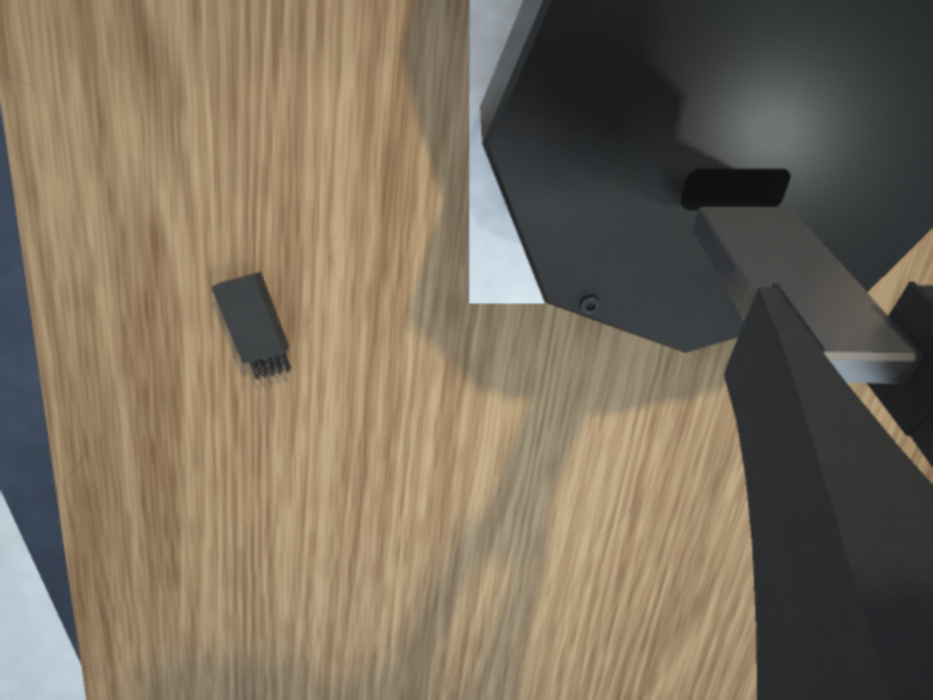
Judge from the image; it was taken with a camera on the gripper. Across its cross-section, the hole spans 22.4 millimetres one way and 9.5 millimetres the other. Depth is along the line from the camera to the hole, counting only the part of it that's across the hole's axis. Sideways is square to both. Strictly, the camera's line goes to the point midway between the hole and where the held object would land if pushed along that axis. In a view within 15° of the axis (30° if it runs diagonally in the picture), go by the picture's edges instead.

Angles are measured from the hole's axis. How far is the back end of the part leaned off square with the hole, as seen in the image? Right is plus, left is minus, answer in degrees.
-3°
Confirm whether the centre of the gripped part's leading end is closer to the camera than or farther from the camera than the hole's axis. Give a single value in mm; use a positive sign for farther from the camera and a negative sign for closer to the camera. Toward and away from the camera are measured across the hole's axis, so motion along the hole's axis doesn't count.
1
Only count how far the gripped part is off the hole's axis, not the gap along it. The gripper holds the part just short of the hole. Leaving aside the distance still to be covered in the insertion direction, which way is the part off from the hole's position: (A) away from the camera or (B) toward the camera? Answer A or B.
A
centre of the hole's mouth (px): (734, 189)
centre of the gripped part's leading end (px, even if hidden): (739, 218)
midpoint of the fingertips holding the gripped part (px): (818, 328)
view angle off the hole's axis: 33°
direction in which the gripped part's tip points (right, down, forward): [0.03, -0.64, 0.77]
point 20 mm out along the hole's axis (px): (774, 231)
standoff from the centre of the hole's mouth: 8 mm
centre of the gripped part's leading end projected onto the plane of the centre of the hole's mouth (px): (726, 202)
